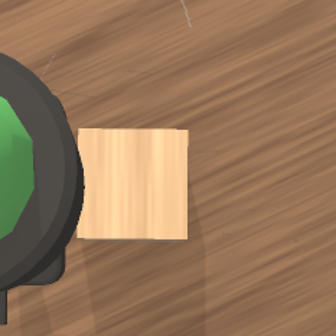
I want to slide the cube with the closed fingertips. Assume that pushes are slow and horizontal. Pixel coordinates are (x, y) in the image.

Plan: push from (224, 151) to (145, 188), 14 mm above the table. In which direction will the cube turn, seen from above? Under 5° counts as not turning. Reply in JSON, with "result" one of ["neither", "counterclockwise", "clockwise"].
{"result": "neither"}
